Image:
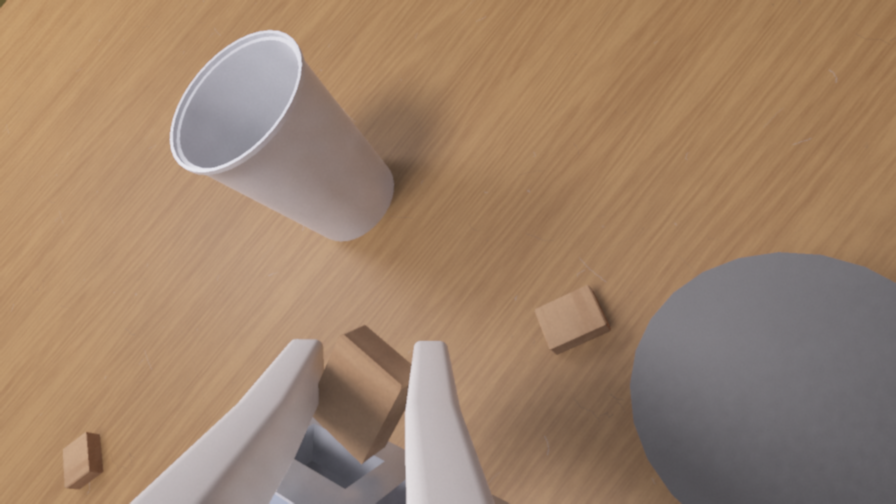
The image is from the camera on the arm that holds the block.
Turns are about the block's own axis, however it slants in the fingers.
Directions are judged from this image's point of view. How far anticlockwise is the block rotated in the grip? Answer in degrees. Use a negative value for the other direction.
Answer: -35
